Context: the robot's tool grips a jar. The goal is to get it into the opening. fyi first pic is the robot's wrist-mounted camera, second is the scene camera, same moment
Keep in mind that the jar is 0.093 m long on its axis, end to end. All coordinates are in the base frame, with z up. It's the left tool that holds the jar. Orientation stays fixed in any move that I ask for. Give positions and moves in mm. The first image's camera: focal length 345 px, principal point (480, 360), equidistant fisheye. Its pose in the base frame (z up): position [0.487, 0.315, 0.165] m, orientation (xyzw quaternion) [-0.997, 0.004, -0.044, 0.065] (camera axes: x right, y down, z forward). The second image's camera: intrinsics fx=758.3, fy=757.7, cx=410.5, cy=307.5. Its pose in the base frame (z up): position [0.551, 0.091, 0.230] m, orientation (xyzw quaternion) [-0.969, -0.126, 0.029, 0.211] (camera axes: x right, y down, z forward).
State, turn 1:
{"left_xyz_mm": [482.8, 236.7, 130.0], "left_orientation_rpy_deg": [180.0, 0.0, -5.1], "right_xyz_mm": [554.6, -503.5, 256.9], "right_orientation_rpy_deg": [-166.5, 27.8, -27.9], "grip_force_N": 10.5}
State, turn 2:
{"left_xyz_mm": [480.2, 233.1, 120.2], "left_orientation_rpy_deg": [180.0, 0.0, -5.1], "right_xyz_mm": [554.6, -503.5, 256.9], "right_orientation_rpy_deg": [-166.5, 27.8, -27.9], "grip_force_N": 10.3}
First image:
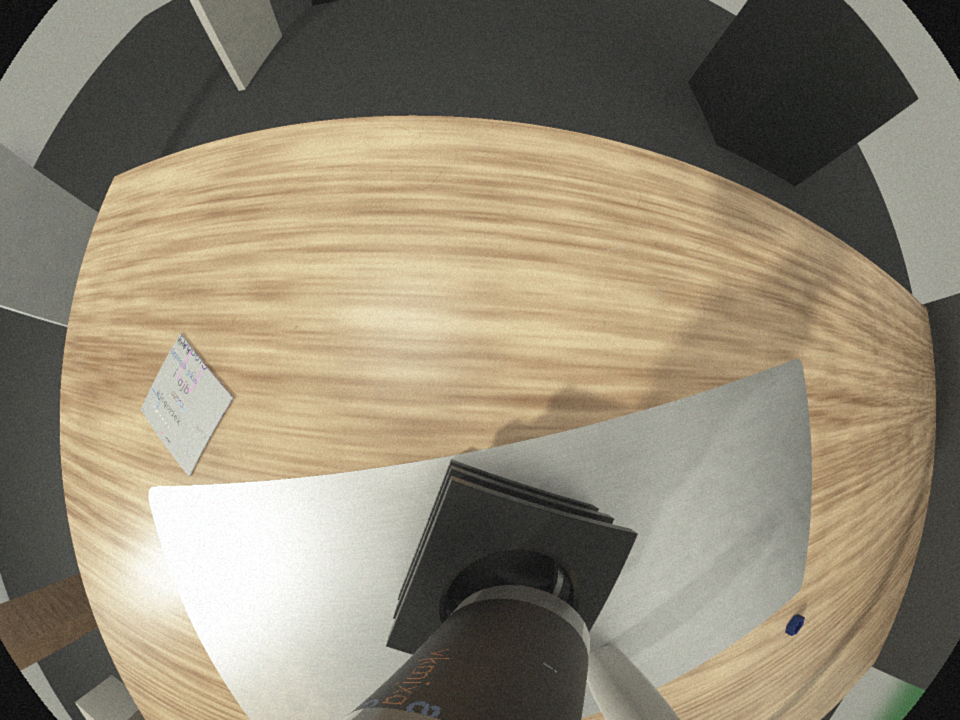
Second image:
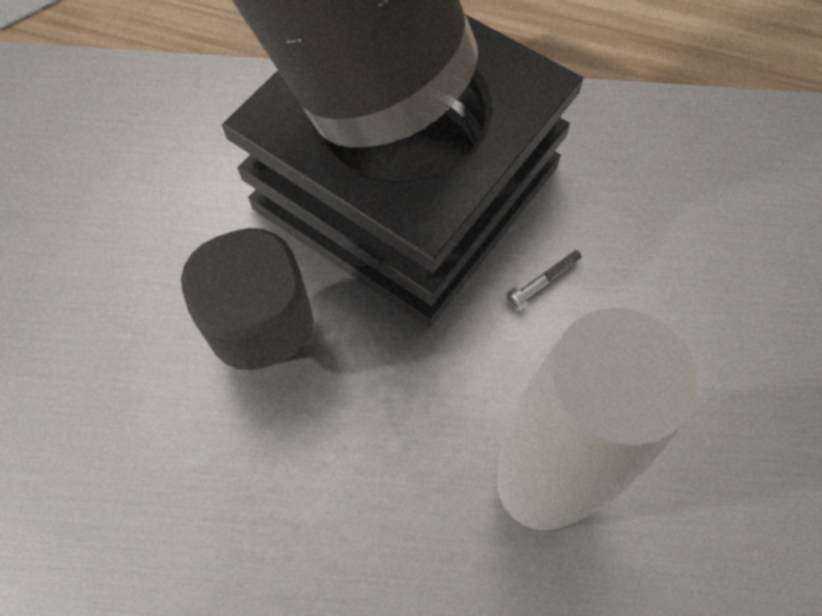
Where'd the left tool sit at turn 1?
[482.8, 236.7, 130.0]
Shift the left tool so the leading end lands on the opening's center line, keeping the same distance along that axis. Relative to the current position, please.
[0.2, 5.3, 0.0]
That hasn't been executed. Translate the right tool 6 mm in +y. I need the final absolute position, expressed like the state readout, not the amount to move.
[554.6, -497.5, 256.9]
